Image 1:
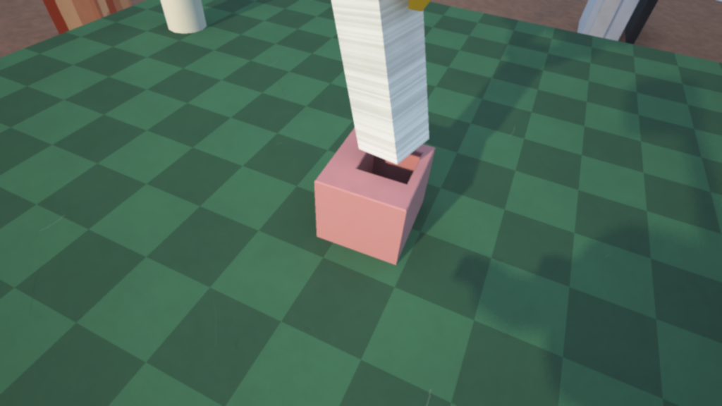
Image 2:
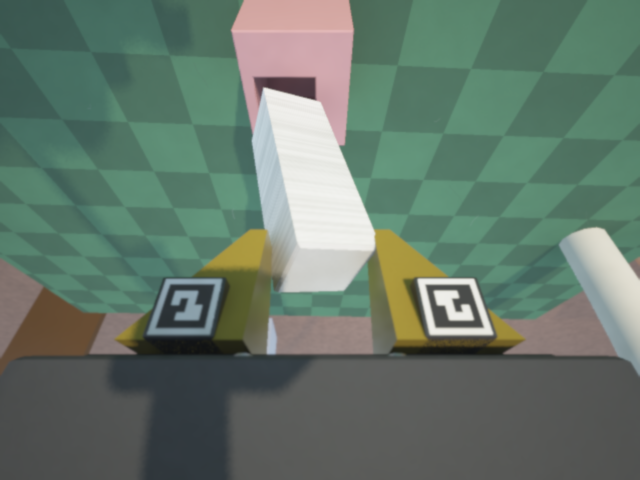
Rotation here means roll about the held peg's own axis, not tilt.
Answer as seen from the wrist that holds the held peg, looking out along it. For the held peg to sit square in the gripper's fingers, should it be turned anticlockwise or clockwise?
anticlockwise
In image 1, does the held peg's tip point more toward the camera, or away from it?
away
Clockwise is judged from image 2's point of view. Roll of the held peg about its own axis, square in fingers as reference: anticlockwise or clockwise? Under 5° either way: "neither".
clockwise
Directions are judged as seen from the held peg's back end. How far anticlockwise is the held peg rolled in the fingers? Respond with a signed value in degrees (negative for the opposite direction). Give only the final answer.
-21
